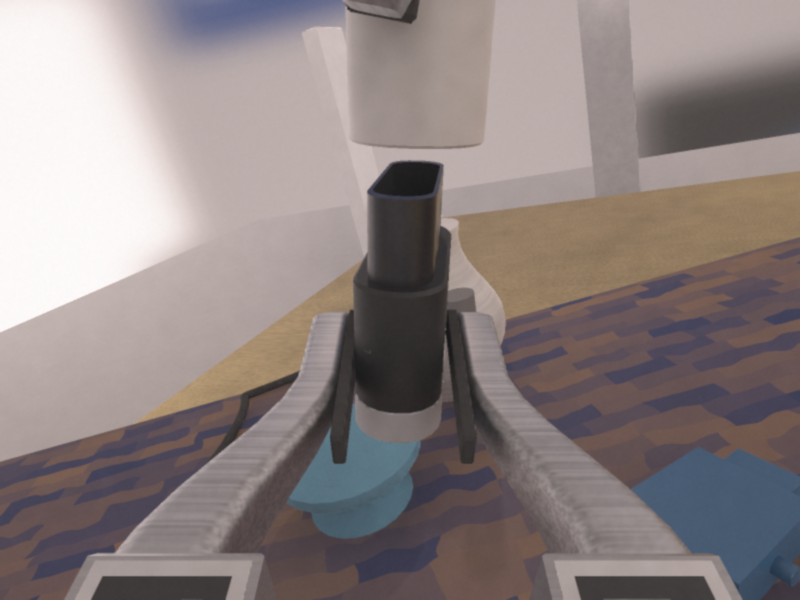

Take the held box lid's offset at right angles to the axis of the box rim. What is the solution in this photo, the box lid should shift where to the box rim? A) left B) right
A

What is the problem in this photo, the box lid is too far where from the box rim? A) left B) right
B

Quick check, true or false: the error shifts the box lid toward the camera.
True
